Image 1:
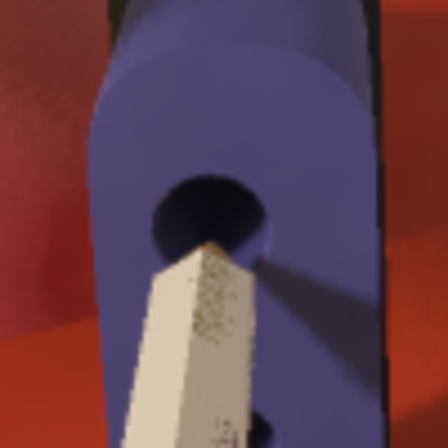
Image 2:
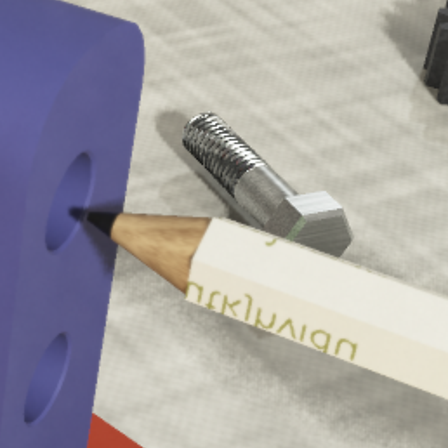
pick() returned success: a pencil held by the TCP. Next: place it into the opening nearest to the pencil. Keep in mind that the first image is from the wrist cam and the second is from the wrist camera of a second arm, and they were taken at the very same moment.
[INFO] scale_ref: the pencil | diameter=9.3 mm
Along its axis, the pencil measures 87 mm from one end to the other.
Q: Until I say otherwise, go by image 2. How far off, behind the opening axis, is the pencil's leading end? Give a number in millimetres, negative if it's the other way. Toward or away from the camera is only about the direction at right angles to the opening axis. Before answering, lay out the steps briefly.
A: Image 2: leading end at [89, 215], opening at [71, 203]
Image 1: leading end at [211, 246], opening at [212, 230]
Let g be the gap along the axis, d the offset away from image 2's camera, and s the offset downward in image 2
s ≈ 0.6 mm
In image 2 it looks 2.0 mm out along the axis: 0.95 g + 0.32 d = 2.0
In image 1 it looks 0.2 mm across the axis (right is positive): 0.9 d - 0.43 s = 0.2
Solving: g = 1.9 mm, d = 0.5 mm
Answer: +0.5
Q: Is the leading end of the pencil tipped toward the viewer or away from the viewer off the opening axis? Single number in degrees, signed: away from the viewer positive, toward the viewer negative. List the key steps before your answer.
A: Leading end at [89, 215]
30 mm back along its center line: [393, 327]
If it were straight, that would be at [393, 327]
The difference has a component of 0.0 px toward the viewer
At about 1.32 px/mm, that's 0.0 / 1.32 = 0.0 mm
Its rear end leans asin(0.0 / 30) = 0° that way
Answer: 0
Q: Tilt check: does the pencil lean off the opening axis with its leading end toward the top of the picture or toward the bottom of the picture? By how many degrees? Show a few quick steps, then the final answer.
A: Leading end at [89, 215]
30 mm back along its center line: [393, 327]
If it were straight, that would be at [393, 327]
The difference has a component of 0.0 px toward the bottom of the picture
At about 11.27 px/mm, that's 0.0 / 11.27 = 0.0 mm
Its rear end leans asin(0.0 / 30) = 0° that way
Answer: 0°
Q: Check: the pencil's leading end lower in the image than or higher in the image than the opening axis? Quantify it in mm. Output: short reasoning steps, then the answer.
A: Leading end at [89, 215], opening at [71, 203]
Gap along the axis ≈ 2.0 mm
Pushed straight in, it lands at [70, 209]
Its miss has a component of 6.0 px toward the bottom of the picture
Scale that way ≈ 10.3 px/mm
Offset = 6.0 / 10.3 = 0.6 mm
Answer: Lower, 0.6 mm
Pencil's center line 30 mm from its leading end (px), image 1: [192, 396]
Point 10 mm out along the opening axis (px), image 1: [206, 273]
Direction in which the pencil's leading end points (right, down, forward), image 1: [-0.07, -0.36, 0.93]
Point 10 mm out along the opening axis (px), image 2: [166, 237]
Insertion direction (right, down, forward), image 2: [-0.85, -0.32, 0.41]
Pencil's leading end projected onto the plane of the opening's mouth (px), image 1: [212, 237]
